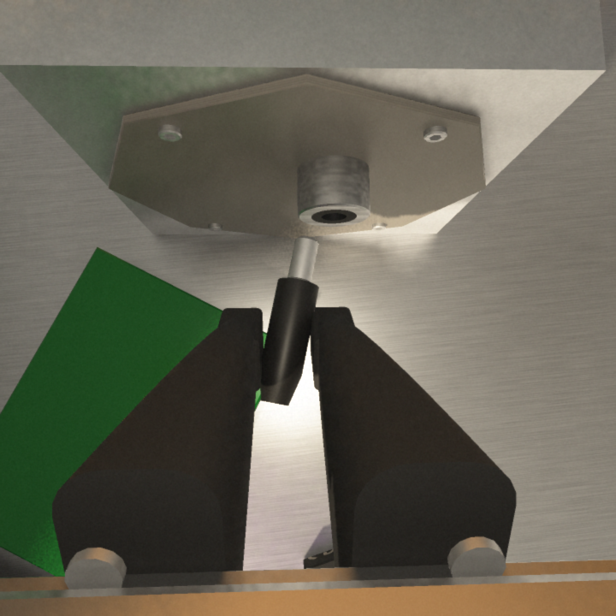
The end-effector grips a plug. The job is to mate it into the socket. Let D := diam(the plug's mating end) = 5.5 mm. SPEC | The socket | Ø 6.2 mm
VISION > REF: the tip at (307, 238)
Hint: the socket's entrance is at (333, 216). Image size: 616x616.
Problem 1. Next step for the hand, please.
Swing the plug's tail end 12° right and 4° farther from the camera, pivoting on its tip. Shift the plug 6.4 mm right and 6.9 mm farther from the camera. Then push it straight in.
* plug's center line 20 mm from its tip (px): (290, 322)
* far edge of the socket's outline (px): (333, 220)
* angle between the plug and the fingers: 59°
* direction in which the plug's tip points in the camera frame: [0.19, -0.96, 0.19]
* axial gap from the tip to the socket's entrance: 7.3 mm
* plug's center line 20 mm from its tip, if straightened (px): (308, 324)
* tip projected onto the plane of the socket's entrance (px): (307, 208)
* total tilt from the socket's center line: 12°
